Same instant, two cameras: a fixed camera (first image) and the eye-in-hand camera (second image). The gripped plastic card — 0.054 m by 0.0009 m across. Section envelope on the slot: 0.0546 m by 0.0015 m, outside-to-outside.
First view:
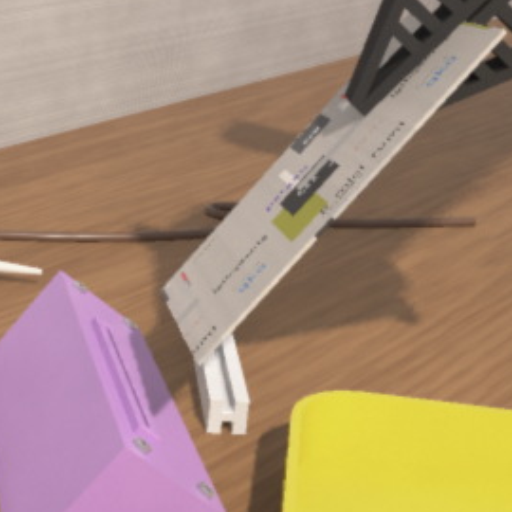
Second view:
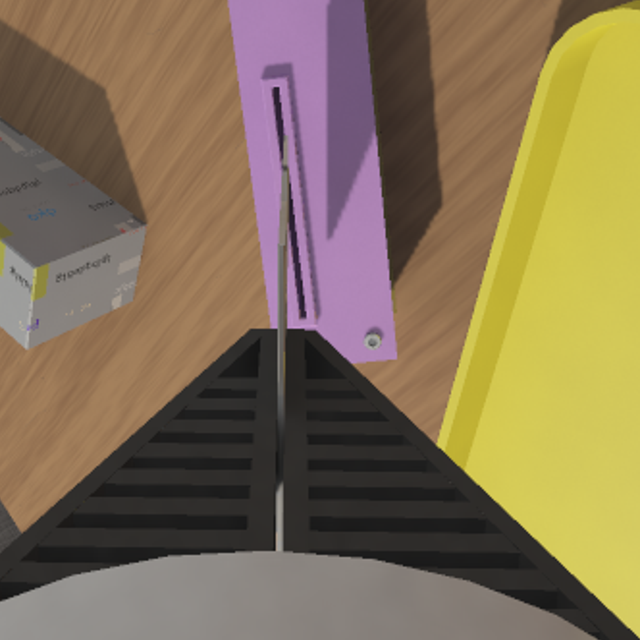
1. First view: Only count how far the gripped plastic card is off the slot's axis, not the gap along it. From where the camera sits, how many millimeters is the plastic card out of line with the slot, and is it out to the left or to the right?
2 mm, to the right
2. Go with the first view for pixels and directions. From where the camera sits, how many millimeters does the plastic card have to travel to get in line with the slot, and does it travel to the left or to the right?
2 mm, to the left
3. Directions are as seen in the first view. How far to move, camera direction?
7 mm away from the camera.
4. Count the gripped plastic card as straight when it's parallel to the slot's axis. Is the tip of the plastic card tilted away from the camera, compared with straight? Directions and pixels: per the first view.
No
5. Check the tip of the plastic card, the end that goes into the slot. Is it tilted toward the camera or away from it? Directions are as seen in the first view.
Toward the camera
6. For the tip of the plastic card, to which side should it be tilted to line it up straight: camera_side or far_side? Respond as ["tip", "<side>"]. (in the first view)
["tip", "far_side"]
